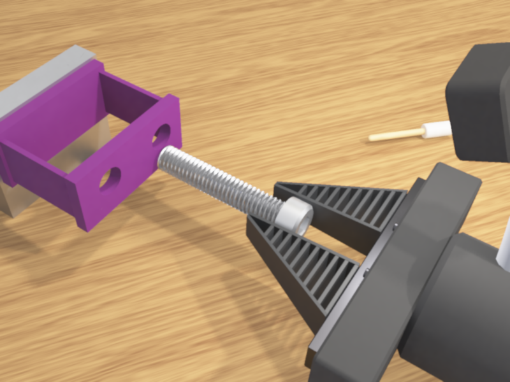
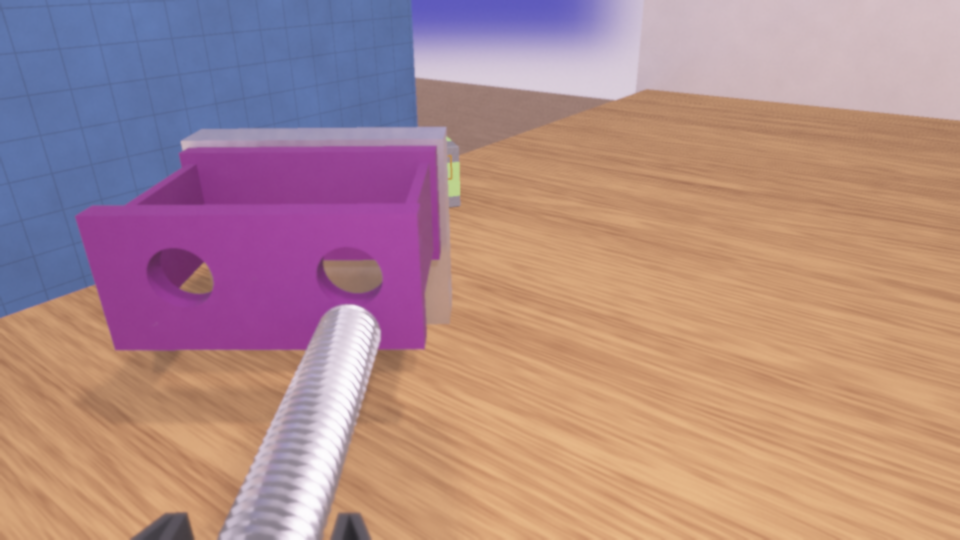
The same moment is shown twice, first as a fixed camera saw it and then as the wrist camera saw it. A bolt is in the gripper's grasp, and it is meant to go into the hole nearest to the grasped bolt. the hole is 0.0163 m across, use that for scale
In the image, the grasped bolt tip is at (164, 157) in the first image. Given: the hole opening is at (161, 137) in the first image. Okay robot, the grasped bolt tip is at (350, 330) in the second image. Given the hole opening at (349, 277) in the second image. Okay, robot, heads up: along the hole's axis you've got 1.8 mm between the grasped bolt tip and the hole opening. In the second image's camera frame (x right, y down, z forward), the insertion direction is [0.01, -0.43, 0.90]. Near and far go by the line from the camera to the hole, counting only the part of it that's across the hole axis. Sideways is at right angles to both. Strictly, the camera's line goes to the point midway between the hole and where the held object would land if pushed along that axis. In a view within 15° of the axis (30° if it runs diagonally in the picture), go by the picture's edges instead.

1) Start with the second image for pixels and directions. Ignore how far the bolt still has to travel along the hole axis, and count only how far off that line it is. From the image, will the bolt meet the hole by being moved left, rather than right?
Yes

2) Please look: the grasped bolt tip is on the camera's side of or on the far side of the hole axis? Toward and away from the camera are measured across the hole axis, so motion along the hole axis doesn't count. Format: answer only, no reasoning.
Far side
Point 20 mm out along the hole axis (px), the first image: (190, 151)
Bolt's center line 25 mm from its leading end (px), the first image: (199, 175)
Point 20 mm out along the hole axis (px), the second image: (331, 317)
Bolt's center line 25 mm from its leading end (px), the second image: (327, 389)
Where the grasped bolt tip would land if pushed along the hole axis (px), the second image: (351, 327)
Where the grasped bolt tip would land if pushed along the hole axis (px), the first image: (162, 156)

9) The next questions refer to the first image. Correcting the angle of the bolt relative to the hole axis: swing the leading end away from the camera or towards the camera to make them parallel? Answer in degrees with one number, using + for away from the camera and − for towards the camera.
0
